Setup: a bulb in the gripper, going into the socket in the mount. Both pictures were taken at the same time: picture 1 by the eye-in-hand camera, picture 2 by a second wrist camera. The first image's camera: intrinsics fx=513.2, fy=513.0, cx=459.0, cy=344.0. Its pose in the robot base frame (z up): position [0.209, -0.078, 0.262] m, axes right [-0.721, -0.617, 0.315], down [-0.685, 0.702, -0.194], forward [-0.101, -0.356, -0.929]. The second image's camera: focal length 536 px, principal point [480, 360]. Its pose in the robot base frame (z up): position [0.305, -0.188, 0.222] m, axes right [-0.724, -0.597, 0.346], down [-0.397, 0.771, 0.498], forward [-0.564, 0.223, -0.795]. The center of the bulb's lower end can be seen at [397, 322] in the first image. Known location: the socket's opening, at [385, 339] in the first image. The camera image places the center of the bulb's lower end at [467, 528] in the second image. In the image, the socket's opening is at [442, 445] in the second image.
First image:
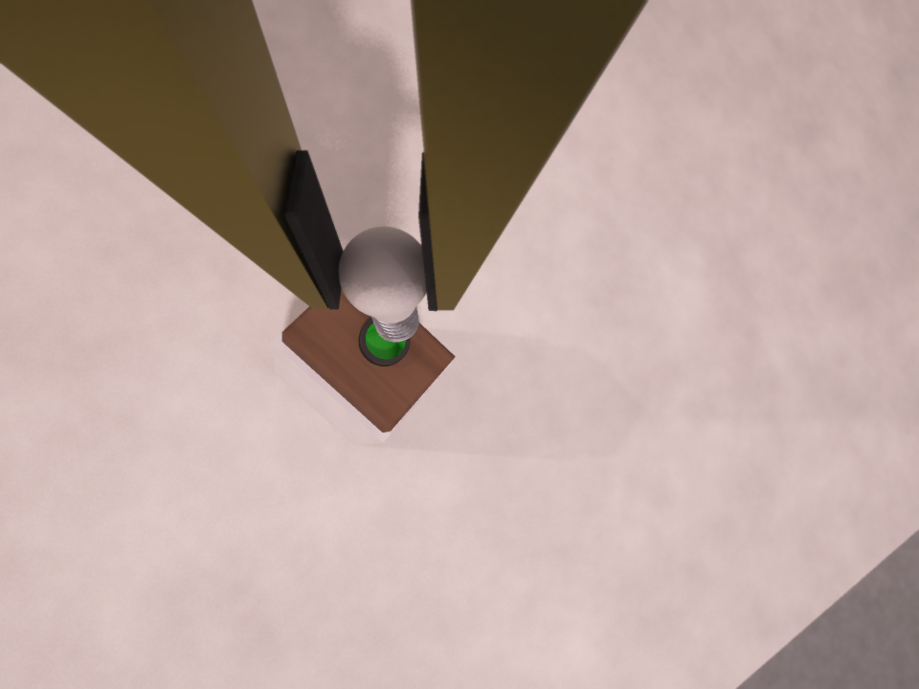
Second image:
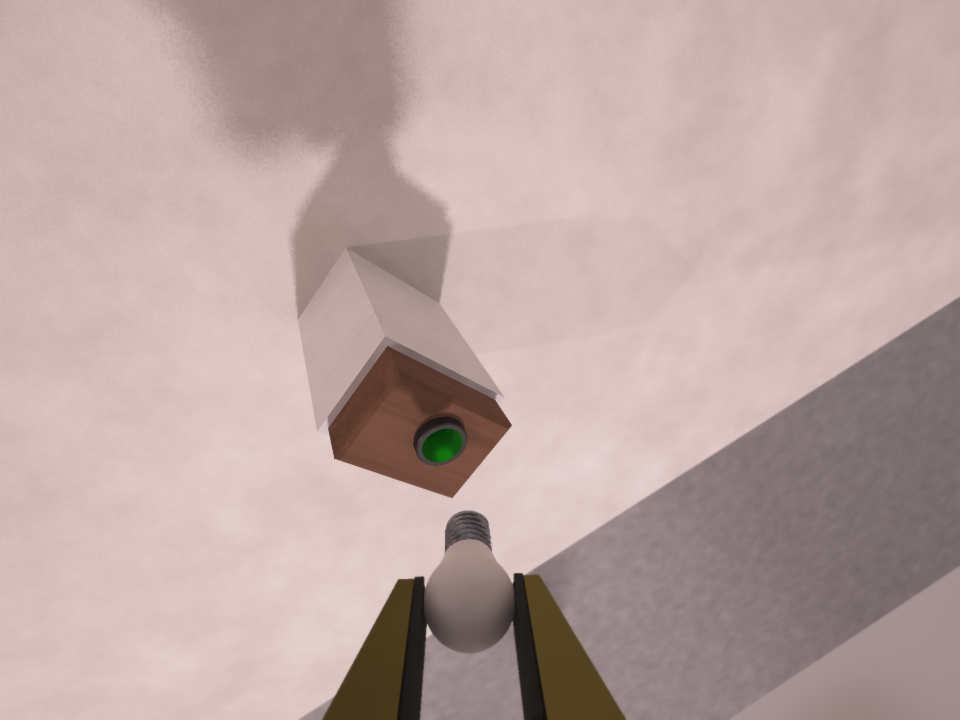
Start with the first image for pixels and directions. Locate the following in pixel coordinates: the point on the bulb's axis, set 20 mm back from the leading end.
[387, 284]

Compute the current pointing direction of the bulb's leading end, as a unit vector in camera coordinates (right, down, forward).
[-0.01, 0.40, 0.91]

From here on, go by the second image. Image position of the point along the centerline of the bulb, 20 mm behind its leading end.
[469, 584]

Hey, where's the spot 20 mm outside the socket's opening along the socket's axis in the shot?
[463, 490]

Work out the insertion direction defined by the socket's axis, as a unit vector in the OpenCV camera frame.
[-0.35, -0.50, 0.79]

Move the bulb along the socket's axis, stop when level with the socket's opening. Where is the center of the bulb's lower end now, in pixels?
[434, 452]

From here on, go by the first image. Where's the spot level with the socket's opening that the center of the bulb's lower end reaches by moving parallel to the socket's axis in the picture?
[377, 345]

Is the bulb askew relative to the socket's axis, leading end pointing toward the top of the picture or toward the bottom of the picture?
Down

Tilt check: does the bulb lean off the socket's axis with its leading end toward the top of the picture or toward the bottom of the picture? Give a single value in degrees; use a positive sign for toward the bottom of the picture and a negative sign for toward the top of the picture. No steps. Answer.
12

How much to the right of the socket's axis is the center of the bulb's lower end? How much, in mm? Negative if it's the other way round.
-2.6

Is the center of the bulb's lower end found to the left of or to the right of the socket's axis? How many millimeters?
Left, 2.6 mm

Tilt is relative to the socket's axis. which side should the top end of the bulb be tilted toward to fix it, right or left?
right

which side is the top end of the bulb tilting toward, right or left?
left

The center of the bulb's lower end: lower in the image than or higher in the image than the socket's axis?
Lower

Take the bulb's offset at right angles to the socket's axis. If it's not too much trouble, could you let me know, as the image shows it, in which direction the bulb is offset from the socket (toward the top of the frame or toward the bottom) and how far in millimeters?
Toward the bottom of the frame, 2.1 mm

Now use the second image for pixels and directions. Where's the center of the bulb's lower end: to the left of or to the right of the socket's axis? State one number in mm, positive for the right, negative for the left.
-3.0

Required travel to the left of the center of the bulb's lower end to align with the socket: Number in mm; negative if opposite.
-3.0

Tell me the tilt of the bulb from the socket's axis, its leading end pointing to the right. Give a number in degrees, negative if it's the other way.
14

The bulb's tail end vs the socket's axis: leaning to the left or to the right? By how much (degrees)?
Left, 14°
